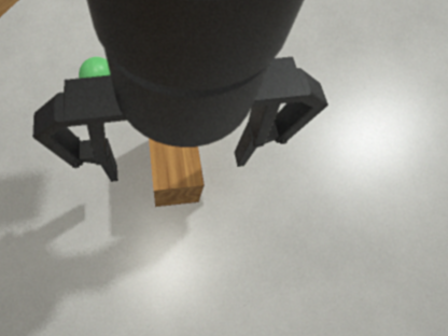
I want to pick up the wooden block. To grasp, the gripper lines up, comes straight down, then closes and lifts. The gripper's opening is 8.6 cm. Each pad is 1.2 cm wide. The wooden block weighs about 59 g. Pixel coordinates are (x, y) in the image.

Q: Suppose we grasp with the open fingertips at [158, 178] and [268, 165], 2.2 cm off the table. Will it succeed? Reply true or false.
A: false
